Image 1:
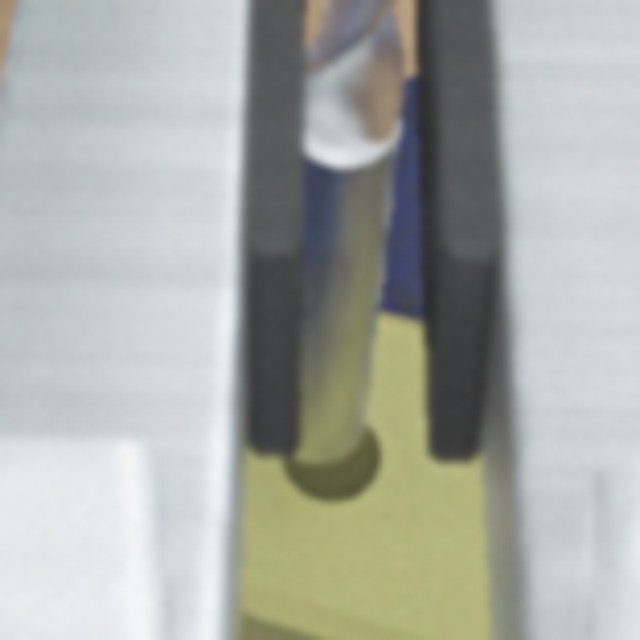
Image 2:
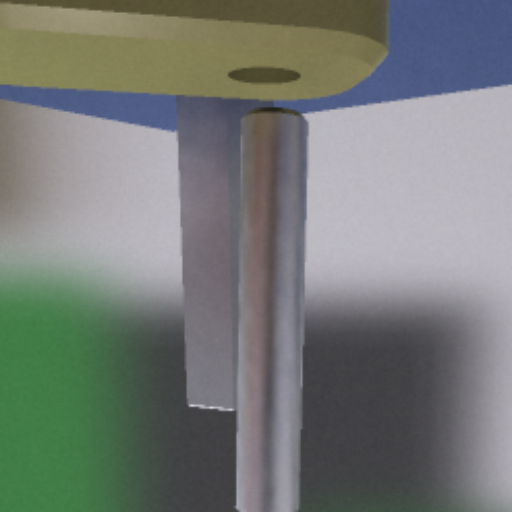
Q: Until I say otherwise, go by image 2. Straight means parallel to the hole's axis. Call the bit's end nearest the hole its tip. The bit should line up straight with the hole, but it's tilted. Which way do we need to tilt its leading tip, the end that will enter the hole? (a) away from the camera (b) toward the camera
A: b

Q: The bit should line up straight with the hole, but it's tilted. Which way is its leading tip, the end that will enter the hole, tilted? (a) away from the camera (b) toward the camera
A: a

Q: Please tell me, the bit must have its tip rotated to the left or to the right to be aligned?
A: To the left.

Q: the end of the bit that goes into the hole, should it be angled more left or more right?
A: left

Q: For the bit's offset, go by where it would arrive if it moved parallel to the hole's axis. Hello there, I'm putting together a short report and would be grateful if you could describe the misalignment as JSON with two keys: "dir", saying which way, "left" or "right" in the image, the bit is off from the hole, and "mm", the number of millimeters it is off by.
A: {"dir": "right", "mm": 0.8}

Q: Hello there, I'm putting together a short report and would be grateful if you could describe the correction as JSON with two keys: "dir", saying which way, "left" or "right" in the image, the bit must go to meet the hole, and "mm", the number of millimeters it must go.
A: {"dir": "left", "mm": 0.8}
